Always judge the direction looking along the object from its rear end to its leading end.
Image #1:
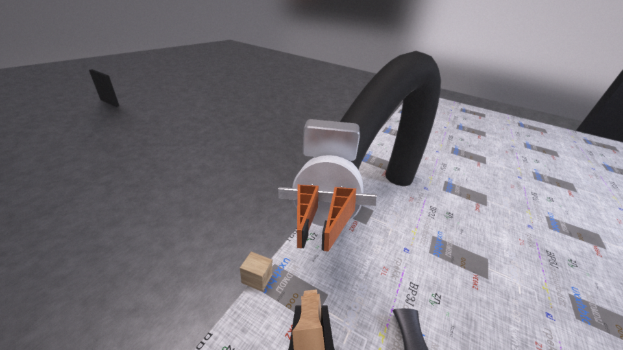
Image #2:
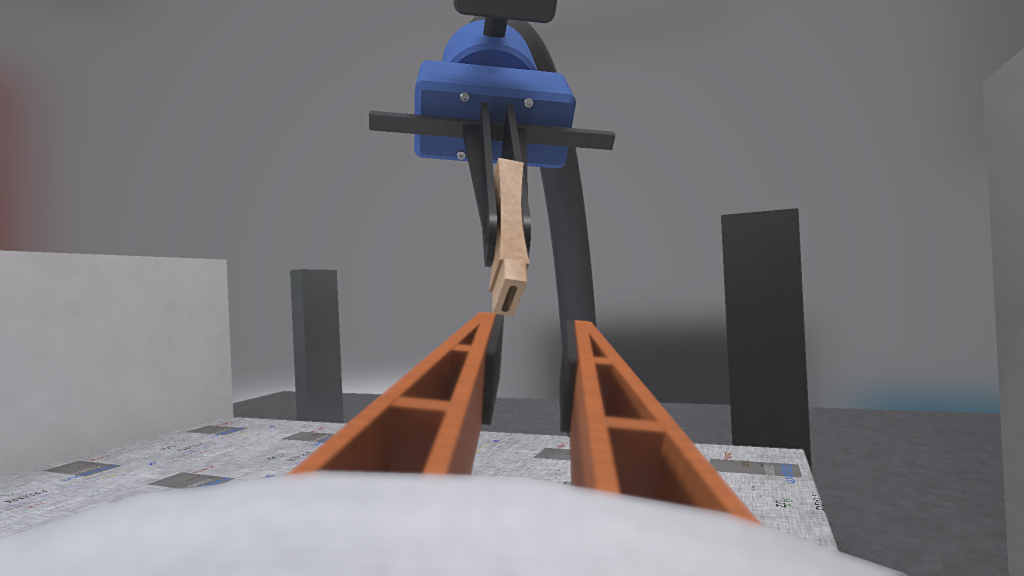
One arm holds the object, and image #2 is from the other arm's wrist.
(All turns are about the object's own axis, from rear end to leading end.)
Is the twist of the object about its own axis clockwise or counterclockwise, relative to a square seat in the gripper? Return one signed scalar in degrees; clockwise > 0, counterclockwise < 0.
-6.9

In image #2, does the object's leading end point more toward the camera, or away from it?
Toward

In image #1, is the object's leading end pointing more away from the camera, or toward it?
Away
